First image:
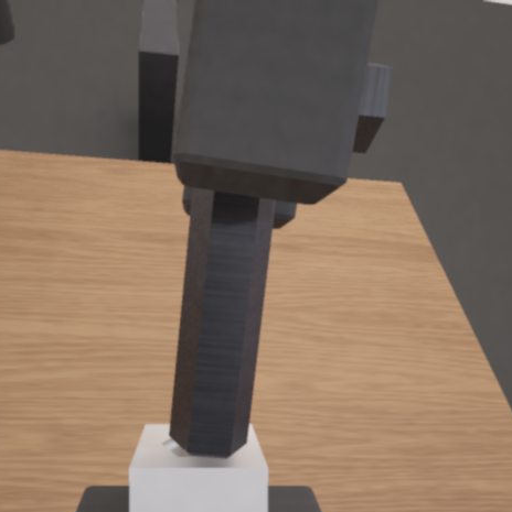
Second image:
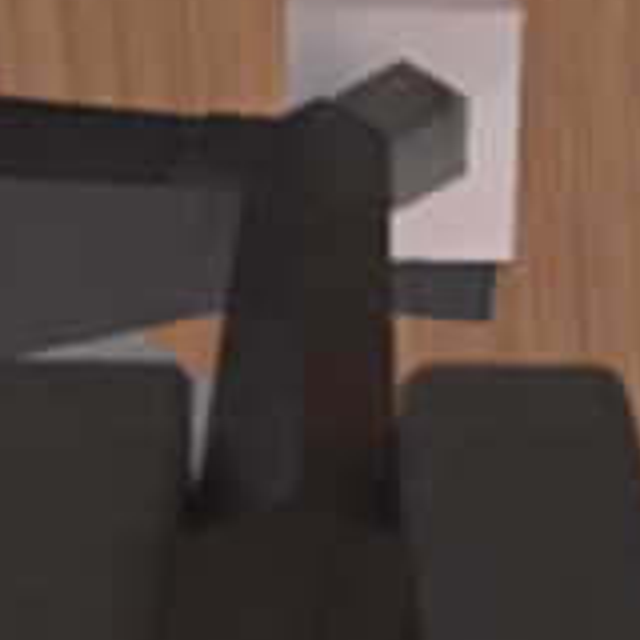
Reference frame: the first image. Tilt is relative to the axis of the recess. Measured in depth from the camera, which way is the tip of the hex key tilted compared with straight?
Away from the camera
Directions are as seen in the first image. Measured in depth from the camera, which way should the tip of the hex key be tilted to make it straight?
Toward the camera
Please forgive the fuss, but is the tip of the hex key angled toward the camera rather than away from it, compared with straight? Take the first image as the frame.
No
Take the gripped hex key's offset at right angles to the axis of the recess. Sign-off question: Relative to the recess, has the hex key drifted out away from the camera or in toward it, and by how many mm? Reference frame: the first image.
In toward the camera, 5 mm
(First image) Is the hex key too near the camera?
Yes
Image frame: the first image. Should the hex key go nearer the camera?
No
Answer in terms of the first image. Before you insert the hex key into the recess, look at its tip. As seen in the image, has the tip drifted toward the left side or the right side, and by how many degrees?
The left side, 6 degrees
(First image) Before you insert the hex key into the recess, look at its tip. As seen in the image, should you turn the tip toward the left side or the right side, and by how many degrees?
The right side, 6 degrees
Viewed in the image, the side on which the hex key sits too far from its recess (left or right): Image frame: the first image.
Right
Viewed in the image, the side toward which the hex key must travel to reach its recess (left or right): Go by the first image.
Left
